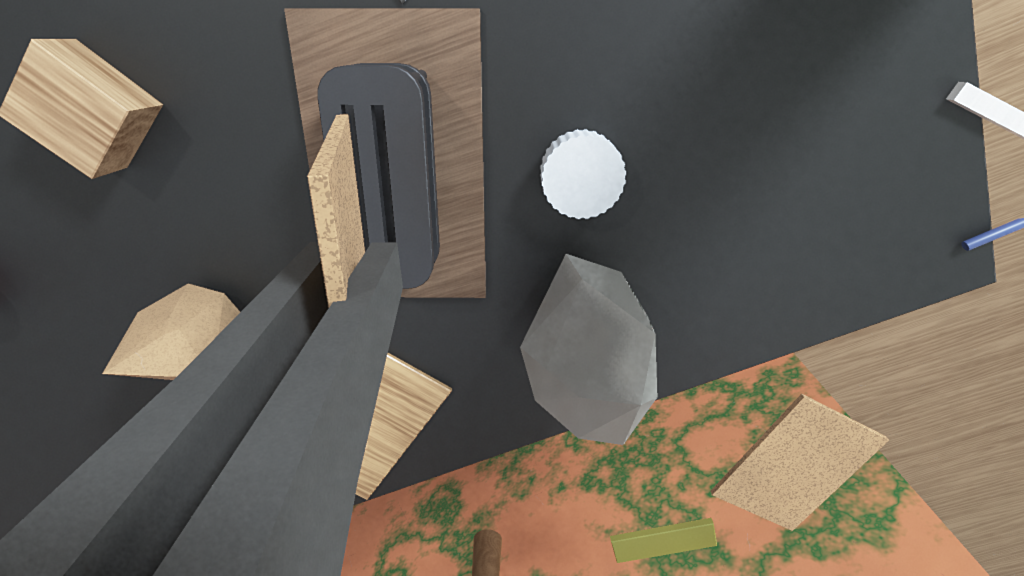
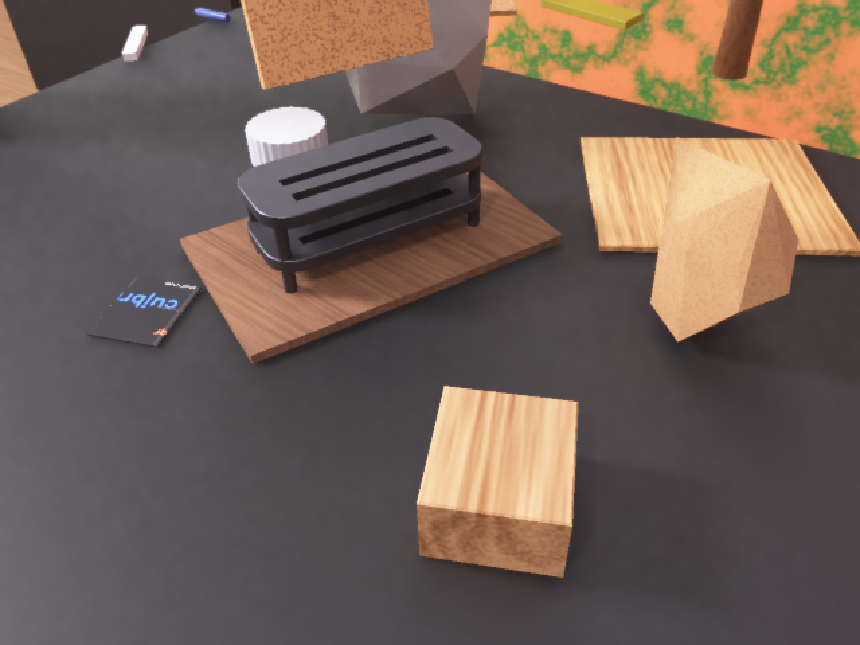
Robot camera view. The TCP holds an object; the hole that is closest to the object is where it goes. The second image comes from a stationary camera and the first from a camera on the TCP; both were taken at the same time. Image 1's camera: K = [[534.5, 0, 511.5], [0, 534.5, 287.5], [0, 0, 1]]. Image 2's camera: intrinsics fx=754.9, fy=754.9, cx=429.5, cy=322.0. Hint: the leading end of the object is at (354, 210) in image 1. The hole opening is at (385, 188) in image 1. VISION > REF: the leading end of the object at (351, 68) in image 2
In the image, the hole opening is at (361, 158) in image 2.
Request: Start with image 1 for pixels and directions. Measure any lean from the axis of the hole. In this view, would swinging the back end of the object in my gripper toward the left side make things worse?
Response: No
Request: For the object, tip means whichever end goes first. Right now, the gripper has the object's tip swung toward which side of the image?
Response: Left
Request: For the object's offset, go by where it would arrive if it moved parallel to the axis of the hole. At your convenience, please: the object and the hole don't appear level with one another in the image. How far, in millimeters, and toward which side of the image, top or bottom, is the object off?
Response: Toward the top, 1.6 mm
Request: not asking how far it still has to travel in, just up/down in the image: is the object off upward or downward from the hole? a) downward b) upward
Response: b
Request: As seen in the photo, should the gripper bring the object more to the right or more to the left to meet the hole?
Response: It should bring it more to the right.
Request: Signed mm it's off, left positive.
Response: 2.2 mm
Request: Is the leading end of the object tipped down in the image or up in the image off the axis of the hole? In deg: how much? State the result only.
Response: 0 deg
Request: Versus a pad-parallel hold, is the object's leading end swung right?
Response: No
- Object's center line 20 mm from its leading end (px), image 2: (340, 7)
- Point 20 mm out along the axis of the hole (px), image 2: (356, 110)
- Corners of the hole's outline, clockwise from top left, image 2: (278, 180), (431, 134), (438, 138), (283, 186)
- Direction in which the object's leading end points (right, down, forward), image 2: [0.14, 0.86, 0.48]
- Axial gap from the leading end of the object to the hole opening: 37.5 mm
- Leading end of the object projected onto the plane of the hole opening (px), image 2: (360, 162)
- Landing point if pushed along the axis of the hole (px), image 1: (379, 185)
